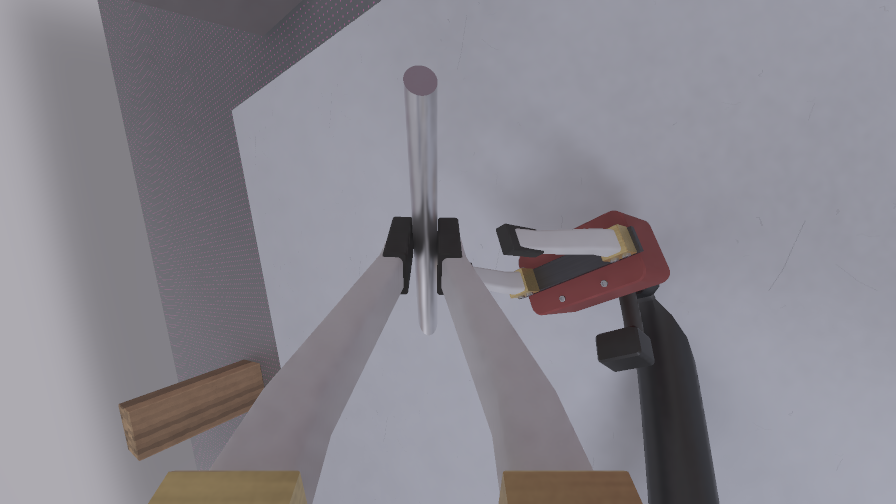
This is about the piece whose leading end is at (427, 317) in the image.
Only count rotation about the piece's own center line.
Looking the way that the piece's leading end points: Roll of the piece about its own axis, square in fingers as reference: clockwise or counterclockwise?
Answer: Counterclockwise
